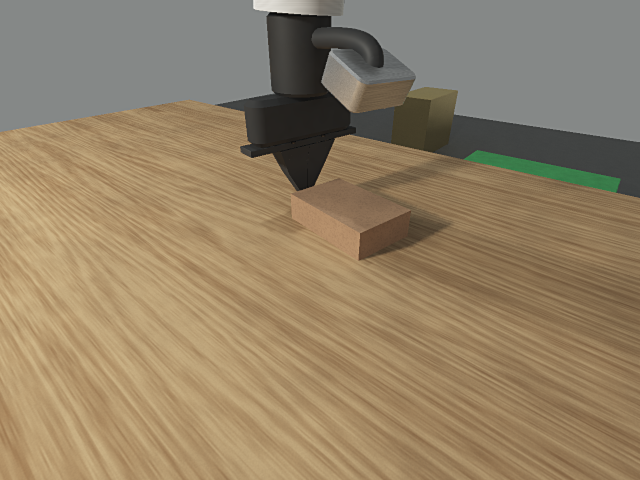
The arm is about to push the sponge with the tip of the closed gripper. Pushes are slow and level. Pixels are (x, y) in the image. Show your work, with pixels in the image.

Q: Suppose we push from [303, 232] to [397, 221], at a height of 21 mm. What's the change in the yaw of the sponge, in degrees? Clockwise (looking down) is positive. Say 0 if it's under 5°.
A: Center of mass: [347, 214]
Looking along the push, its line passes 37 mm right of the center of mass.
Pushing on the right turns it counterclockwise.
Answer: -40
